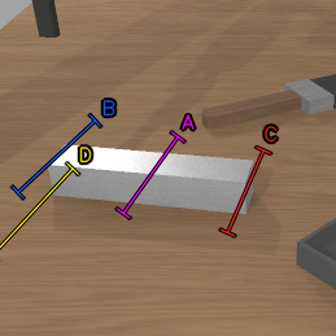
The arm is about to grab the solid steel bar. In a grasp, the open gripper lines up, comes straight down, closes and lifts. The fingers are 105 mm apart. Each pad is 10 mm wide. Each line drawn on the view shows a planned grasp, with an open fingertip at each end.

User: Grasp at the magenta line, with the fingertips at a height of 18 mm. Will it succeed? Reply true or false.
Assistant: true
